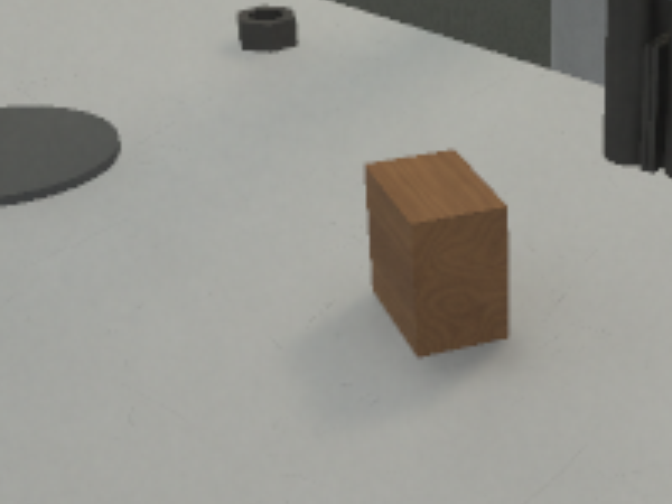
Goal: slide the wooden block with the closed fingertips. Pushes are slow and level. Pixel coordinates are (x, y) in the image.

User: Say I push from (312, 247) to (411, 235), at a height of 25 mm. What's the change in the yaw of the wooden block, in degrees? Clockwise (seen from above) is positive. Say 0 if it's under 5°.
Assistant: 16

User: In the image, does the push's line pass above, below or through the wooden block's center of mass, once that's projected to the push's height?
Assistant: Above it
